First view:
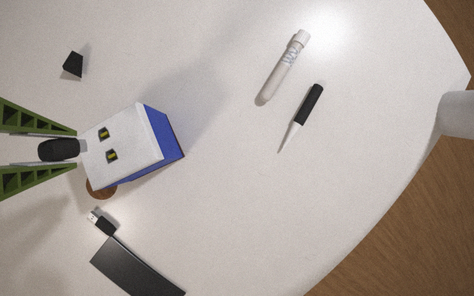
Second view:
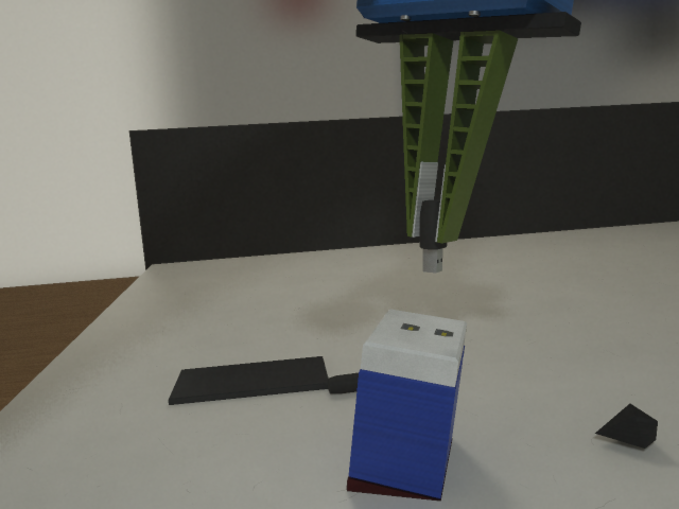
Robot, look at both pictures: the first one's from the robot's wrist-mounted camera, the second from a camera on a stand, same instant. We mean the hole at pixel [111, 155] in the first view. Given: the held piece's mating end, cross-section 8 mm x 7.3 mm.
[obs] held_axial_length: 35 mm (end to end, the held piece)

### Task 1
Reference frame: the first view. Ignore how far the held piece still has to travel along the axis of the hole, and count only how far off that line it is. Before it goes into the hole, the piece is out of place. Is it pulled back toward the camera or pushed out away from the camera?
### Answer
Pushed out

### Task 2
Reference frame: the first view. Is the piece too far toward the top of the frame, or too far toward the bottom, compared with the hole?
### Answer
Too far toward the top

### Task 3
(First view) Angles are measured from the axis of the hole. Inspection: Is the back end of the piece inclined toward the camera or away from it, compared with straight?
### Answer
The back end is inclined 2.4° toward the camera.

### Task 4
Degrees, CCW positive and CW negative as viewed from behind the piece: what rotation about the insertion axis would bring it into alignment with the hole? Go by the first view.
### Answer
23.8°

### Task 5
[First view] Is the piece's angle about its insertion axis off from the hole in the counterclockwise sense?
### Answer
No.

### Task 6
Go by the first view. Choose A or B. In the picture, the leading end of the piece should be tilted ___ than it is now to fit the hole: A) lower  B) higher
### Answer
A

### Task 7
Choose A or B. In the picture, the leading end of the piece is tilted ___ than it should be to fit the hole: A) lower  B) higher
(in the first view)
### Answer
B
